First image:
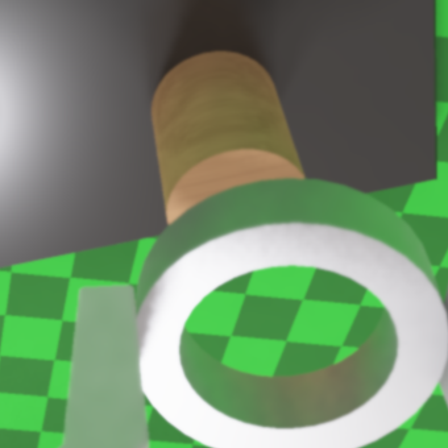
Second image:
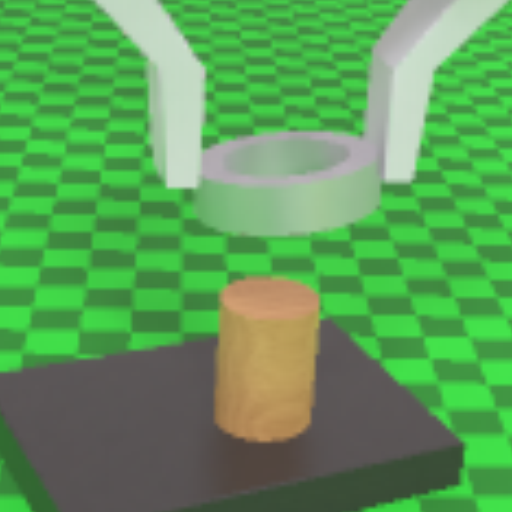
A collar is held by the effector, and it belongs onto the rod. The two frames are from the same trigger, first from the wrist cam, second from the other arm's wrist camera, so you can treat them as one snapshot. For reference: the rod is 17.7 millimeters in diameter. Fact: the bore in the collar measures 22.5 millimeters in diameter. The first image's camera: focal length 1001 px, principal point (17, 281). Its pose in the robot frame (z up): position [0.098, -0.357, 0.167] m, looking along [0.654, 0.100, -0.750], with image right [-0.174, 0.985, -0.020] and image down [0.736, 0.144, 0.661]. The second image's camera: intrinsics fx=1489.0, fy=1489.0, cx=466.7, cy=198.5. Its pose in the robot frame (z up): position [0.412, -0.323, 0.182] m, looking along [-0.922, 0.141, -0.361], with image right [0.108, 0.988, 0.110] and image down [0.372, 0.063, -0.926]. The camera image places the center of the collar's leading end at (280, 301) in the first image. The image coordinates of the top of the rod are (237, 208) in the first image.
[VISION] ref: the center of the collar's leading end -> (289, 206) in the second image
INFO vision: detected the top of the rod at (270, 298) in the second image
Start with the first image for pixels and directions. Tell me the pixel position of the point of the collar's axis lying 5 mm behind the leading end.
(283, 328)

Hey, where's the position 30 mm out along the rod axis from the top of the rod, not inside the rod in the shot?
(279, 384)

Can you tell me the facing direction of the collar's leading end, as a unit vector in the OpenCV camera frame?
[0.15, -0.59, 0.80]

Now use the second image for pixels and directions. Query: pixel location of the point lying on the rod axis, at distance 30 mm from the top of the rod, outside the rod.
(281, 140)

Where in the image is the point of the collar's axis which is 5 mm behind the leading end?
(286, 178)

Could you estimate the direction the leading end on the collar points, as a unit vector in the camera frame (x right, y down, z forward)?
[0.04, 0.95, 0.32]

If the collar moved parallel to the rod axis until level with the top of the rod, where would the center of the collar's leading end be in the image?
(282, 296)

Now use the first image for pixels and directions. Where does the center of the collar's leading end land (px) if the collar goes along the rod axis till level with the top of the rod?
(255, 206)

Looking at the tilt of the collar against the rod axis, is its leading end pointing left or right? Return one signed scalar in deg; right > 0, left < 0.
5

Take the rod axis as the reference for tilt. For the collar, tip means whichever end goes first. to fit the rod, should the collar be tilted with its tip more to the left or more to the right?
left

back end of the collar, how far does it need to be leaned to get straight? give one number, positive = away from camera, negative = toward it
+7°

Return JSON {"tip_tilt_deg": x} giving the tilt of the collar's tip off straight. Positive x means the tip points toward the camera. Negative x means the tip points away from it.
{"tip_tilt_deg": -7}

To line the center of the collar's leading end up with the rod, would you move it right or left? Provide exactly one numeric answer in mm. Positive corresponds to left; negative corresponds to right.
2.2

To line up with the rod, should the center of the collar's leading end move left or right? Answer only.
left

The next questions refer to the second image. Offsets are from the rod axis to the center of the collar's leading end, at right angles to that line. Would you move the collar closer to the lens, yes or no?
Yes

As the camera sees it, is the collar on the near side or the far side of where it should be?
the far side
